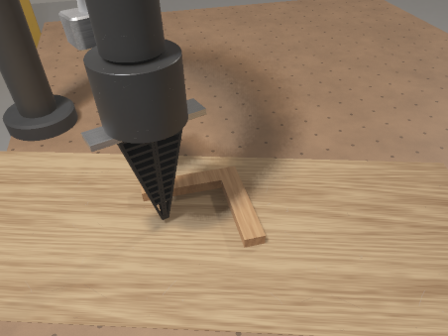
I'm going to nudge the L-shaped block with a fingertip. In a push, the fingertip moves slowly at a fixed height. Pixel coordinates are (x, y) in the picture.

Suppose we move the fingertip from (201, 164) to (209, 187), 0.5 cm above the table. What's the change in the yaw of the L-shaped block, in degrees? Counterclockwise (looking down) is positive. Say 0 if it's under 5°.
0
